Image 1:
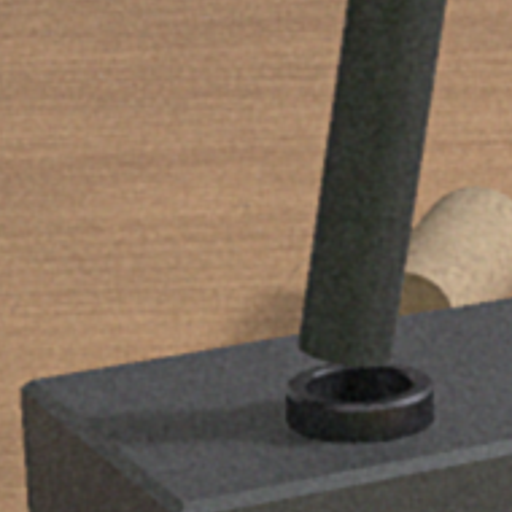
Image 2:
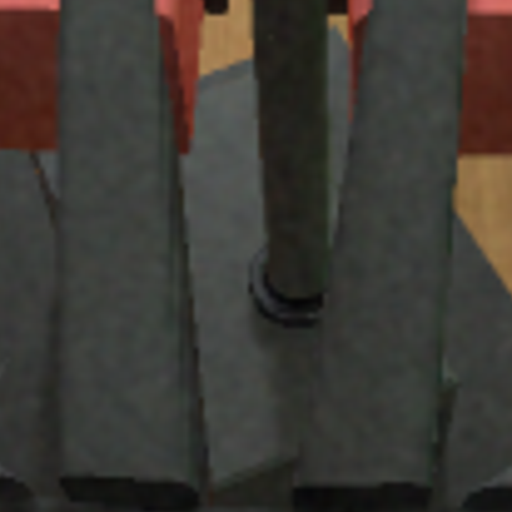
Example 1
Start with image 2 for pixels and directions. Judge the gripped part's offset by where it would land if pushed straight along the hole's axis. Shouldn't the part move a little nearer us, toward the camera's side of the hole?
No
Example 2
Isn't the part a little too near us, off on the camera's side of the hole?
Yes
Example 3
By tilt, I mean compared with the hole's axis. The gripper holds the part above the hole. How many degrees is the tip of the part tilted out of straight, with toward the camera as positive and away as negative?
+10°
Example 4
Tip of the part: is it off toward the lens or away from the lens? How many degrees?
Toward the lens, 10°
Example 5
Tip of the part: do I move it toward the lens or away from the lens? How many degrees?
Away from the lens, 10°
